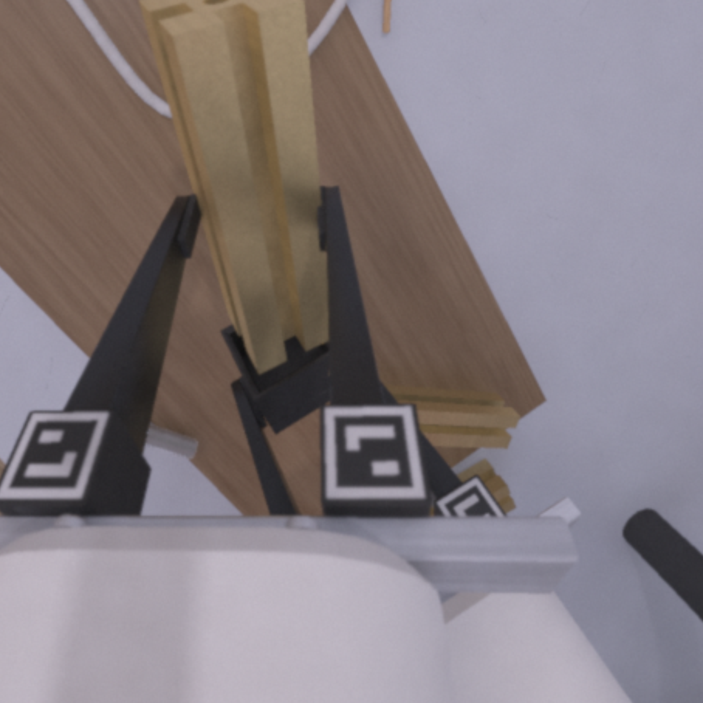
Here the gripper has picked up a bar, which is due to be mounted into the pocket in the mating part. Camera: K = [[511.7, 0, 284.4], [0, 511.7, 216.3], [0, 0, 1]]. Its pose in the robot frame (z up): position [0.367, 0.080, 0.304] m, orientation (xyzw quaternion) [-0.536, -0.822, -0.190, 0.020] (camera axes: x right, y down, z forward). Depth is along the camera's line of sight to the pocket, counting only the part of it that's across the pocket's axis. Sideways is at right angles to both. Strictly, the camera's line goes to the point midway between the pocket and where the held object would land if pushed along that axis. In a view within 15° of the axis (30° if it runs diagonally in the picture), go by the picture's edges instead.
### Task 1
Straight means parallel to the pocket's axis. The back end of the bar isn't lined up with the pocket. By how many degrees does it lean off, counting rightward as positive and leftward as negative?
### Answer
+9°
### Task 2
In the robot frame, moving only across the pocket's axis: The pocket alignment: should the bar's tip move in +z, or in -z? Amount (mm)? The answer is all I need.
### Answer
4 mm -z
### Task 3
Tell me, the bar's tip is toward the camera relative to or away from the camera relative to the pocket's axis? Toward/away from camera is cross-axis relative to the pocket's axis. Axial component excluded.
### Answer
Toward
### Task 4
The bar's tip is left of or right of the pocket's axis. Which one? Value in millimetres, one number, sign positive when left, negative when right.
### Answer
-3
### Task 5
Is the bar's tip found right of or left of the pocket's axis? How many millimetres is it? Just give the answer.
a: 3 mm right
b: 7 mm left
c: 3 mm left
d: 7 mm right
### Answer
a
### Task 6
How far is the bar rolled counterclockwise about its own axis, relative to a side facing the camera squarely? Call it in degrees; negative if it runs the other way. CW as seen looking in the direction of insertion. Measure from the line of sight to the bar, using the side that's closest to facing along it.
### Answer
+17
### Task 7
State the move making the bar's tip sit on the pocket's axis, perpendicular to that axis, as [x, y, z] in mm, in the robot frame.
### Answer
[1.5, -3.1, -3.6]
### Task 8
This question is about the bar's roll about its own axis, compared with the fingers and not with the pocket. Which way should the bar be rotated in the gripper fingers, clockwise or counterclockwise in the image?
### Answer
Clockwise
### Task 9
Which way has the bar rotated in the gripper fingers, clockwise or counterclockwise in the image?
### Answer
Counterclockwise
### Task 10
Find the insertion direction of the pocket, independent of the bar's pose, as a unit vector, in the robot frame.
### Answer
[0.63, 0.69, -0.36]
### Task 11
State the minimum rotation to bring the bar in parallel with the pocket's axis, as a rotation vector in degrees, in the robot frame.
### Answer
[2, 2, 8]
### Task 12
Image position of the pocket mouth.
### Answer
(276, 339)
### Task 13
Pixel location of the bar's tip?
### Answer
(278, 327)
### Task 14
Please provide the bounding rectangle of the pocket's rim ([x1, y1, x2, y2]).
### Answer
[228, 295, 328, 390]
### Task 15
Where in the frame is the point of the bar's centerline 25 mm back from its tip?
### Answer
(270, 283)
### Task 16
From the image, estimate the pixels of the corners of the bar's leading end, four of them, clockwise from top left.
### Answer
(228, 316), (296, 286), (332, 338), (259, 374)
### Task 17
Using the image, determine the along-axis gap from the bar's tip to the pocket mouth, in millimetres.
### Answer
12
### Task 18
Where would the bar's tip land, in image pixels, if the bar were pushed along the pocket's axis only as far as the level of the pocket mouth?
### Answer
(286, 343)
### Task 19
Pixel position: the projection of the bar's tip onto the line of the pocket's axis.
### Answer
(268, 323)
